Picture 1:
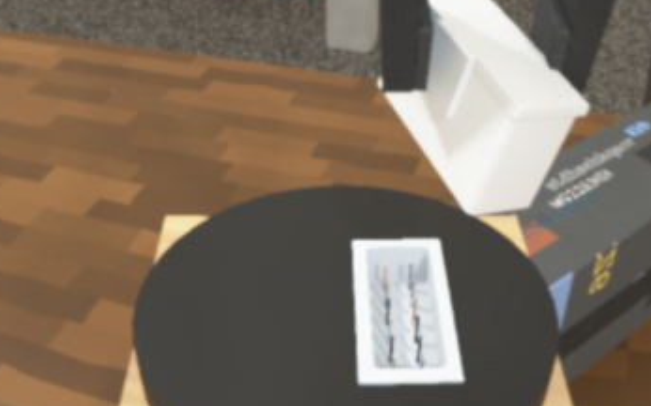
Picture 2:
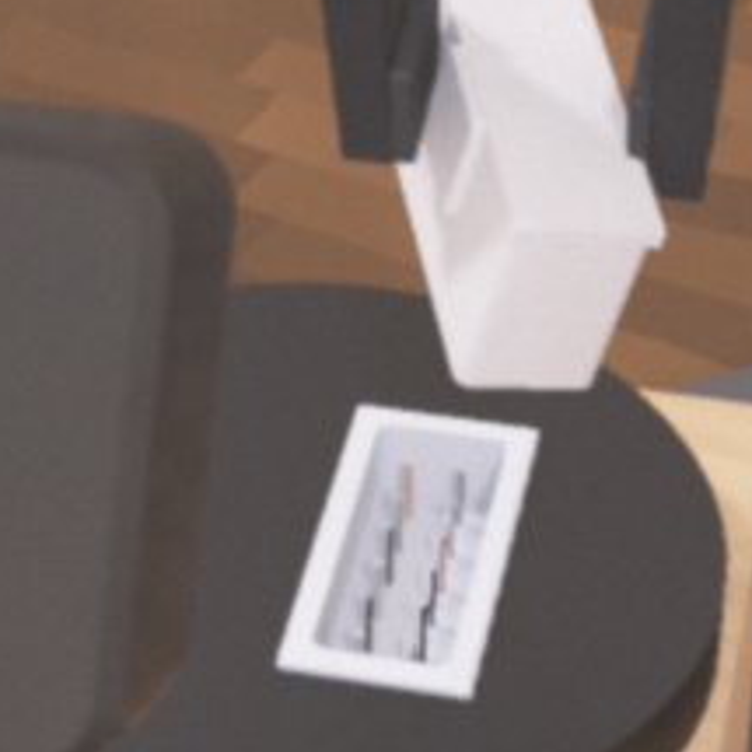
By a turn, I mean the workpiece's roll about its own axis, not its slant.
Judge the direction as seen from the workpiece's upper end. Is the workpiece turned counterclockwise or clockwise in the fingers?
Counterclockwise

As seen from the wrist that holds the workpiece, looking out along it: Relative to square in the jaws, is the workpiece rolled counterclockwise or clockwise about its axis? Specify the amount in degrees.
22 degrees counterclockwise

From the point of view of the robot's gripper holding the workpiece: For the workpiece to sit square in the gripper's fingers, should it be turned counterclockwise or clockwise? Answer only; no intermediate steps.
Clockwise
